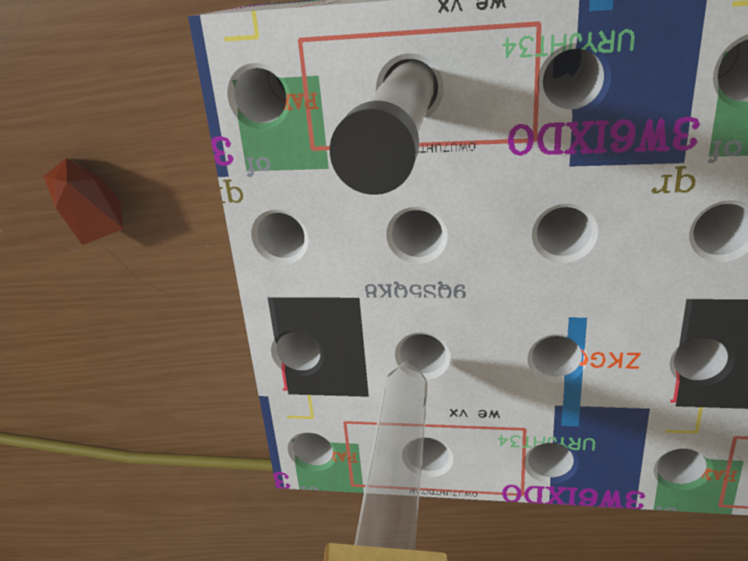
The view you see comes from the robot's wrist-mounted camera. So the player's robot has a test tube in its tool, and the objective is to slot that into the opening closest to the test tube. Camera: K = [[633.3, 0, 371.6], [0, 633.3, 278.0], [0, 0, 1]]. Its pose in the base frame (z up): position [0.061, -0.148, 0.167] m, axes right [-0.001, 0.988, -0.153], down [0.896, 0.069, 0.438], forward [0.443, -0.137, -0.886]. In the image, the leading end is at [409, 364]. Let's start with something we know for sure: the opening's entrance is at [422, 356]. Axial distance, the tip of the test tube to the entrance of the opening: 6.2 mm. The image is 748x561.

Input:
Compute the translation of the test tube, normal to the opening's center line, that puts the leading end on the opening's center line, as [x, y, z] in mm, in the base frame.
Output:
[1.7, 2.6, 0.0]

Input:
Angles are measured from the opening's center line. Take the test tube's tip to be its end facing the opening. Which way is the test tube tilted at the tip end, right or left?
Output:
Left

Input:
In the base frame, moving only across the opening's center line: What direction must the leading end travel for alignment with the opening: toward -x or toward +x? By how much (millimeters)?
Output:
+x, 2 mm

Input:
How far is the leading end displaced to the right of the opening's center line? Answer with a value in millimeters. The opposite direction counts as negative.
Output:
-3

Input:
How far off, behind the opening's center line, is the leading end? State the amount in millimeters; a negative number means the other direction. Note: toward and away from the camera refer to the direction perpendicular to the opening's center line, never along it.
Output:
-1

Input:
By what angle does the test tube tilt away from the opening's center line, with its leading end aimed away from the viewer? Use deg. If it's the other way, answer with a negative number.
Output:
1

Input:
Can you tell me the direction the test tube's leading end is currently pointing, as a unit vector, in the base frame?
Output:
[0.02, -0.03, -1.00]
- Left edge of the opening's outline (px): [399, 352]
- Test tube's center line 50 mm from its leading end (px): [386, 537]
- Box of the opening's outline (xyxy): [399, 336, 445, 375]
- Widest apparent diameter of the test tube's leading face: 10 px
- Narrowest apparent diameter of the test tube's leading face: 9 px
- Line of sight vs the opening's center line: 33°
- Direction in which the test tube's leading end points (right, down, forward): [0.12, -0.42, 0.90]
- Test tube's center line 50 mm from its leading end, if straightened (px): [376, 540]
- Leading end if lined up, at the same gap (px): [420, 371]
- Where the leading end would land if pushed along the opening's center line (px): [411, 349]
